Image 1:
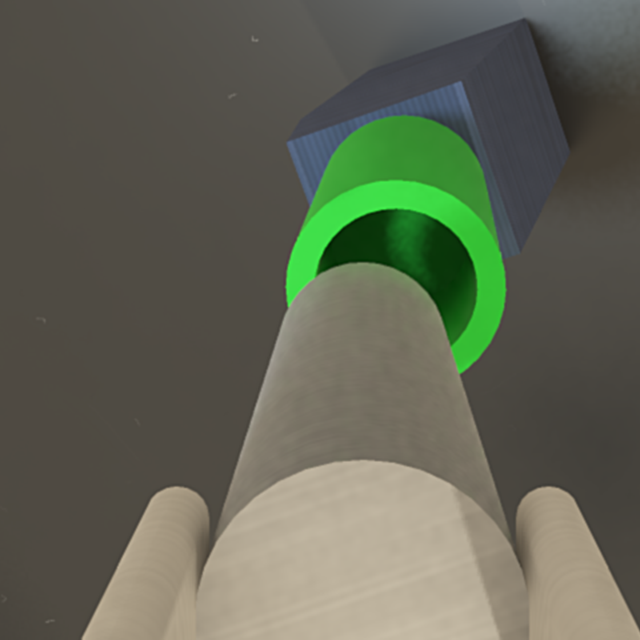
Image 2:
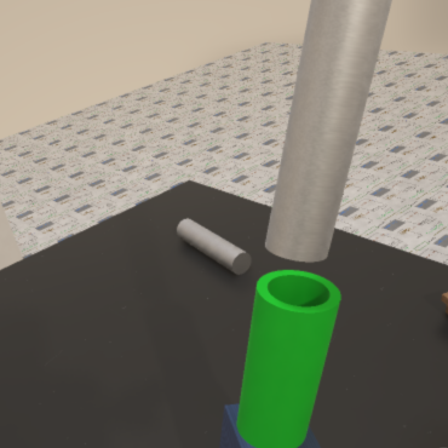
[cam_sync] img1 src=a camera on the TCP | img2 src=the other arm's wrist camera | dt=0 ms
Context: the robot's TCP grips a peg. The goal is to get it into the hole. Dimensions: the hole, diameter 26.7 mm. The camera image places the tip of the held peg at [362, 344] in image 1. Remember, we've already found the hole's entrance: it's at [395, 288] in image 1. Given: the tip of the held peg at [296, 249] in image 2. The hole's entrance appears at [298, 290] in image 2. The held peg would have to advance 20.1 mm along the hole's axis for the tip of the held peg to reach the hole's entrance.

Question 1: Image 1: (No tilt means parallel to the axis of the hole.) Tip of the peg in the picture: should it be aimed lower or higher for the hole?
higher
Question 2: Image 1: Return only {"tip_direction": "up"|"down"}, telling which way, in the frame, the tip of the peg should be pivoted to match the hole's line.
{"tip_direction": "up"}
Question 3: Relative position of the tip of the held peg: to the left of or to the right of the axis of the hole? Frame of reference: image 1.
Left
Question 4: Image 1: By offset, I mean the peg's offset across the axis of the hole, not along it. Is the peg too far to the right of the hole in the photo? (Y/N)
N
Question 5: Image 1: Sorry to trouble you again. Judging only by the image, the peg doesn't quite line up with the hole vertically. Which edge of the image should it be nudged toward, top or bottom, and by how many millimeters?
Top, 4 mm
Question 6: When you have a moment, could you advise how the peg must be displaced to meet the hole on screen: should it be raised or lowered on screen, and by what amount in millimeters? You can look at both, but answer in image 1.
Raised, 4 mm
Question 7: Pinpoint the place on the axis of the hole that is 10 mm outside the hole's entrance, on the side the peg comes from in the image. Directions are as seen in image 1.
[394, 304]
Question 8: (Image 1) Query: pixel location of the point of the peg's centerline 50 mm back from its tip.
[362, 421]
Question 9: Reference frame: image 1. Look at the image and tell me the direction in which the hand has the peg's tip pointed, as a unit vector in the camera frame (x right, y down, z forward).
[0.00, -0.12, 0.99]
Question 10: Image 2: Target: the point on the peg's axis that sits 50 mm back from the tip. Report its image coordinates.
[325, 114]
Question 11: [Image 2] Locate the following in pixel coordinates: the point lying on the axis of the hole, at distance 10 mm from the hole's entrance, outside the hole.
[302, 269]
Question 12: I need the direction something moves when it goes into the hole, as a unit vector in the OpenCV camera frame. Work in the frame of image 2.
[-0.06, 0.79, 0.61]
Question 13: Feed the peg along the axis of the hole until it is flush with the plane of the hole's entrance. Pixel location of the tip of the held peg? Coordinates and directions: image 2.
[287, 293]
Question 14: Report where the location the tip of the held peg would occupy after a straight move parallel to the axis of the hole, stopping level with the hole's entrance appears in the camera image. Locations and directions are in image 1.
[367, 310]
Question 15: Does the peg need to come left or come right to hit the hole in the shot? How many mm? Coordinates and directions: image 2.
Right, 4 mm
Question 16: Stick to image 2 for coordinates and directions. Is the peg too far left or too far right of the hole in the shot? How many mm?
Left, 4 mm
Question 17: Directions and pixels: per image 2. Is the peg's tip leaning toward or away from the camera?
It's leaning toward the camera.
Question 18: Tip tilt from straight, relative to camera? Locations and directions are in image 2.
6° toward the camera.
